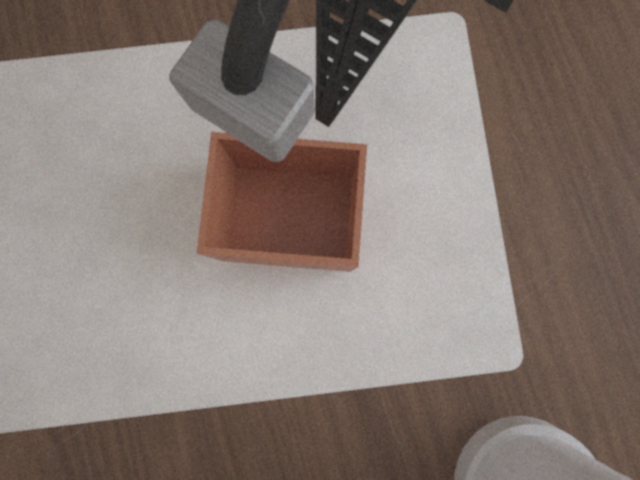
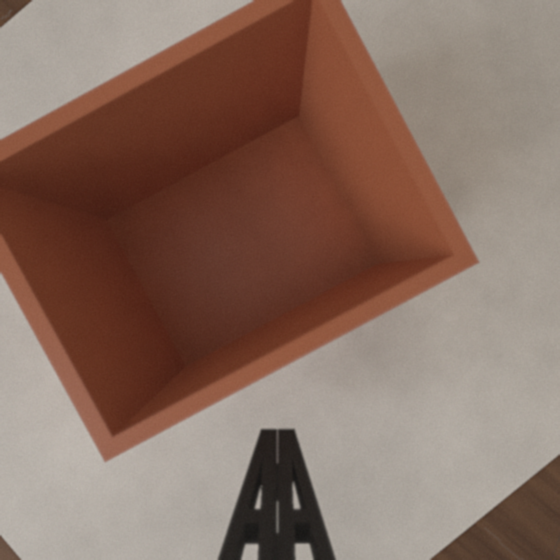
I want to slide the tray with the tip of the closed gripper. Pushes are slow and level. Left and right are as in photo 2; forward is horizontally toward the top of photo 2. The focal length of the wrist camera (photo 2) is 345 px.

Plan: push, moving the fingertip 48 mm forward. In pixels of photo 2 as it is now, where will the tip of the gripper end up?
(277, 288)

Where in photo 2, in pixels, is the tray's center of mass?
(234, 235)

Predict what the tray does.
It slides, and turns counterclockwise by about 10° (seen from above).
